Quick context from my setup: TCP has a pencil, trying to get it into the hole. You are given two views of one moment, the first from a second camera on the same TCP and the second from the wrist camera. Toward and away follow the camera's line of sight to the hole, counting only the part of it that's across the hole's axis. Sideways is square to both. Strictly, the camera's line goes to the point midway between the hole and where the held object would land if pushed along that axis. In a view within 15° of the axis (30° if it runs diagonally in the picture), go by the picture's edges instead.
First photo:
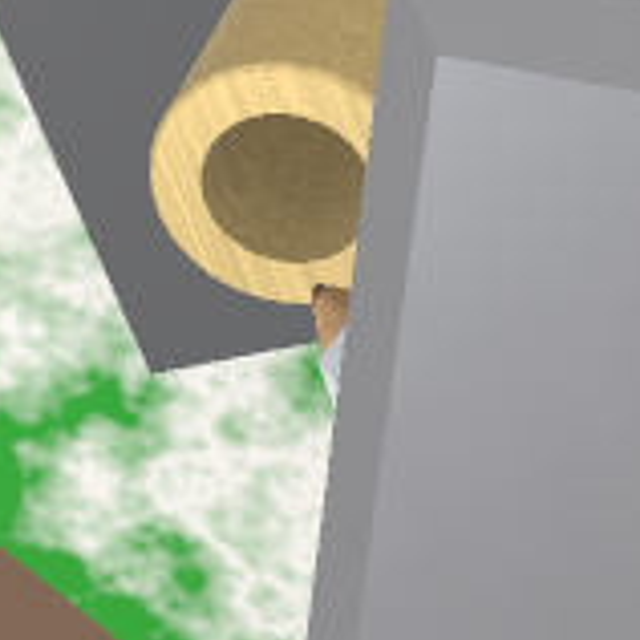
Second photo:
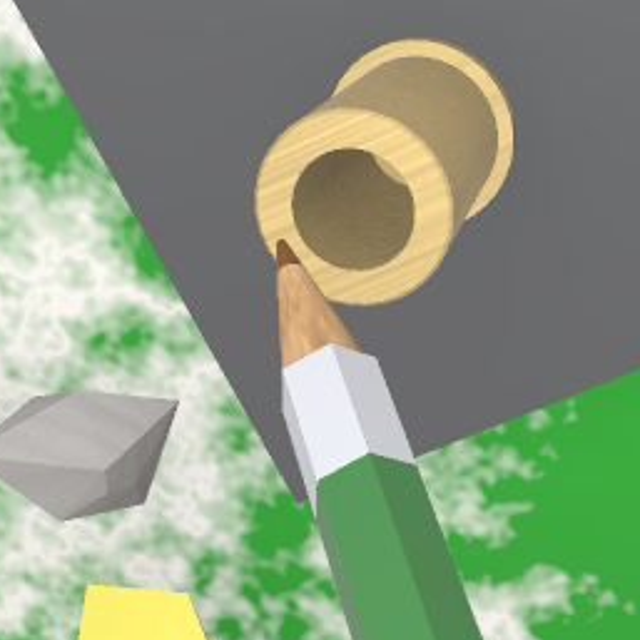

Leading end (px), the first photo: (317, 290)
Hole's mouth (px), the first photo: (287, 189)
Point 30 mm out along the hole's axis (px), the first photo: (165, 453)
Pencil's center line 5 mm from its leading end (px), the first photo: (333, 306)
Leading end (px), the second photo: (281, 242)
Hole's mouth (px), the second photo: (353, 210)
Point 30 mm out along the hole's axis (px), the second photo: (278, 293)
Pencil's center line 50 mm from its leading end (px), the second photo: (406, 611)
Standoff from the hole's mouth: 1.4 mm
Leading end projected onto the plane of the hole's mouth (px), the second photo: (284, 239)
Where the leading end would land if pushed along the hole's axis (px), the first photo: (322, 280)
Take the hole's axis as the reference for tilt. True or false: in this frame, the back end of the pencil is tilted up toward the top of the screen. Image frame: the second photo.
False
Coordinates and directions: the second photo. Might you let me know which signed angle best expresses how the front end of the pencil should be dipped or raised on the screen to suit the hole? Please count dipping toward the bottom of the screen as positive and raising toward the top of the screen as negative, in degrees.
+24°
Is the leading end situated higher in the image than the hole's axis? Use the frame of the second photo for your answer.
No
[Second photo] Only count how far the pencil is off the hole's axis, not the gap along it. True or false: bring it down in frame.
False
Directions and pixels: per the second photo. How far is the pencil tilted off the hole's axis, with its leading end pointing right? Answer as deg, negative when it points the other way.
-23
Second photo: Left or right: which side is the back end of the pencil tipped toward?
Right
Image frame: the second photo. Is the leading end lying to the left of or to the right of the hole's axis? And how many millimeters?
Left, 7.7 mm
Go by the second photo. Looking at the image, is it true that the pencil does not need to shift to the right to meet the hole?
No
